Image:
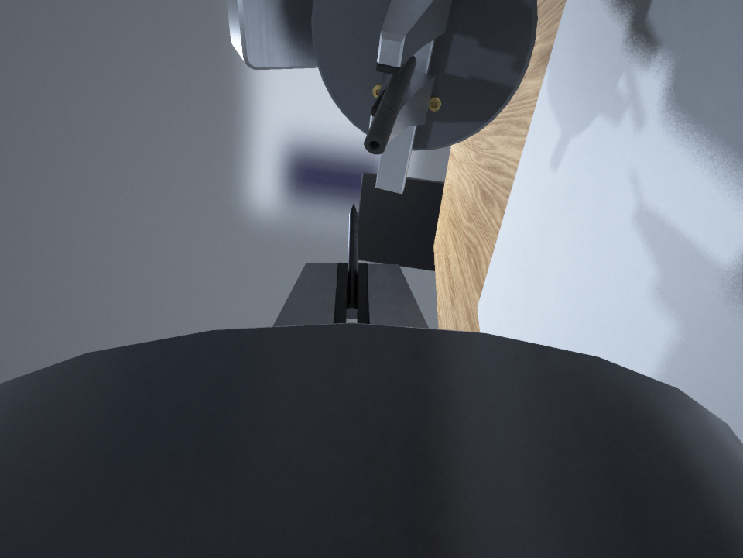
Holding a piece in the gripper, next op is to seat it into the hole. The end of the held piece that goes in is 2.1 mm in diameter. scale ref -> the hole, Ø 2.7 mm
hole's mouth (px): x=374, y=145
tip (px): x=353, y=204
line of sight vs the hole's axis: 43 degrees
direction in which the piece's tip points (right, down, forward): [-0.01, -0.87, 0.50]
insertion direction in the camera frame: [0.26, -0.83, 0.49]
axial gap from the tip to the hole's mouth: 12.0 mm
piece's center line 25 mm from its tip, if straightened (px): x=317, y=297
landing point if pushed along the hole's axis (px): x=367, y=168
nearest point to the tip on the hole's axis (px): x=359, y=183
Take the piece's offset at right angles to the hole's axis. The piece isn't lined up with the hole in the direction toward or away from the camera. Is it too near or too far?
Too far
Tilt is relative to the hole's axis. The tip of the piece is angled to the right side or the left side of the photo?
It is angled to the left side.
